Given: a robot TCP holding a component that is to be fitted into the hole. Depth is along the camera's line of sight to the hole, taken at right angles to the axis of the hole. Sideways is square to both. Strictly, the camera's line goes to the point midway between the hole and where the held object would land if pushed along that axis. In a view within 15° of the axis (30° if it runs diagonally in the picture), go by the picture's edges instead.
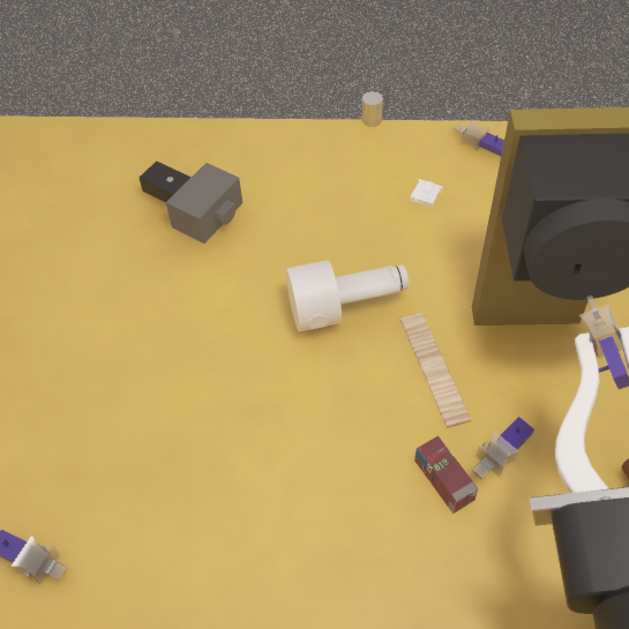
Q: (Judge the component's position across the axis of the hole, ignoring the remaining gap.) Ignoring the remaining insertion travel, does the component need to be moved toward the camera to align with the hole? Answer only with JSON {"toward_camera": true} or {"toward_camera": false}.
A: {"toward_camera": false}
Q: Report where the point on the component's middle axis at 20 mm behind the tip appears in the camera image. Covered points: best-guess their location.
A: [604, 333]
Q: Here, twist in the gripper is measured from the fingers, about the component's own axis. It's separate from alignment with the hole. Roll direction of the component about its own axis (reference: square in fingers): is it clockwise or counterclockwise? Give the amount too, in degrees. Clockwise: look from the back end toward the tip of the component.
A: Unclear from this view: somewhere between 5° counterclockwise and 36° counterclockwise. I'd look again from closer, or from another side.
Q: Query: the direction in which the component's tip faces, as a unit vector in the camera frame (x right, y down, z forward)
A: [-0.10, -0.76, 0.64]
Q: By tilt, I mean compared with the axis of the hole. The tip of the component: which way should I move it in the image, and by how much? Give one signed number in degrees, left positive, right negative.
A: -5°
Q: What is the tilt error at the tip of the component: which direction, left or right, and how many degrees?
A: Left, 5°
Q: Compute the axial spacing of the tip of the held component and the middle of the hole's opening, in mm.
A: 22.3
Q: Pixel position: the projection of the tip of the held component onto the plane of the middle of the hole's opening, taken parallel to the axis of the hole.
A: [581, 264]
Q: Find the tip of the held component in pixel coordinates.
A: [590, 299]
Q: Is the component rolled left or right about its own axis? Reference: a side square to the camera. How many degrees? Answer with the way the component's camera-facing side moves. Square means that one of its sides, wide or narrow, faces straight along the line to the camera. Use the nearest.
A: Can't tell exactly from this view: probably between 13° left and 18° right. A closer look or another angle would help.
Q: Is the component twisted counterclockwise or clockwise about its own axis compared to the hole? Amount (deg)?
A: Unclear from this view: probably between 17° counterclockwise and 48° counterclockwise. I'd look again from closer, or from another side.
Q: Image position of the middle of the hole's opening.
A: [576, 269]
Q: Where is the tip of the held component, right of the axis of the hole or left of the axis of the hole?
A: right
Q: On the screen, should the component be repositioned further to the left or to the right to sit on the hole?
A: It should be repositioned further to the left.
